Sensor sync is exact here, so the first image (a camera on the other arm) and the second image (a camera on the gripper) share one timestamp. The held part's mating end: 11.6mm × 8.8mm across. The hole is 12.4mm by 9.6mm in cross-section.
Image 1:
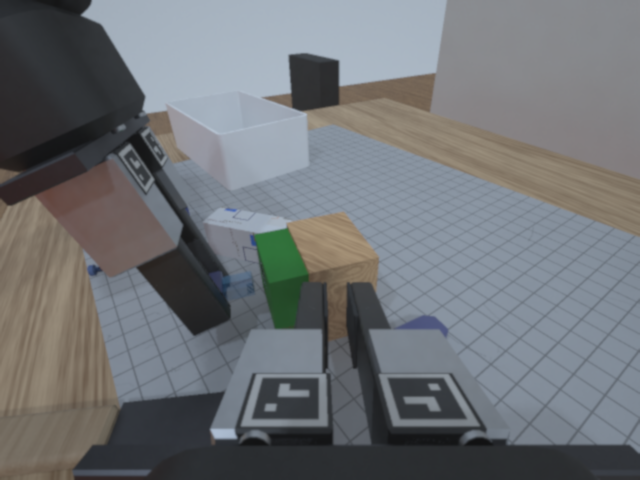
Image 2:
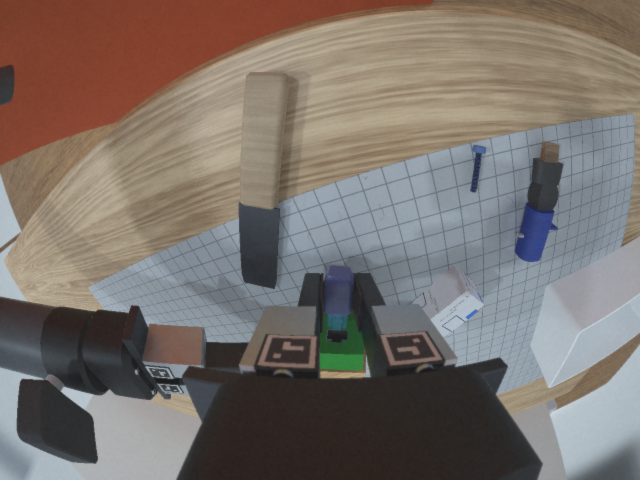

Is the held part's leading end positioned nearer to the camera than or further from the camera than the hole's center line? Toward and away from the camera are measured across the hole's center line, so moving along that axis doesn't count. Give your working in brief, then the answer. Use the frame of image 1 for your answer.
Image 1: tip at (253, 282), hole at (263, 274)
Image 2: tip at (337, 324), hole at (337, 334)
Let g be the gap along the axis, d the offset away from image 1's camera, and s the offset downward in image 1
s ≈ 3.1 mm
In image 1 it looks 5.8 mm out along the axis: 1.0 g + 0.06 d = 5.8
In image 2 it looks 0.4 mm across the axis (right is positive): 0.84 d - 0.54 s = 0.4
Solving: g = 5.7 mm, d = 2.5 mm
Final answer: Further
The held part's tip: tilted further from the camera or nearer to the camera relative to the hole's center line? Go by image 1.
Nearer
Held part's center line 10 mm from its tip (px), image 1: (234, 286)
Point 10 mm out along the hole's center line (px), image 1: (243, 278)
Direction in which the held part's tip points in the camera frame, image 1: [0.97, -0.20, 0.16]
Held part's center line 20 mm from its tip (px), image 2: (338, 300)
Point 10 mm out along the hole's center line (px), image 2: (336, 324)
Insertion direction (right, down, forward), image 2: [0.07, 0.86, 0.50]
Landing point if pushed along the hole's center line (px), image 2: (337, 330)
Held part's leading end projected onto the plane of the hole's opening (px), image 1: (264, 280)
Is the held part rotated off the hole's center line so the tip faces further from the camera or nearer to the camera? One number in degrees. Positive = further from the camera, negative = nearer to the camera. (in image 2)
-2
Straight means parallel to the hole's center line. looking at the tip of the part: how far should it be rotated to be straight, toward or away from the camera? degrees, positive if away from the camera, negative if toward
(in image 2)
+2°
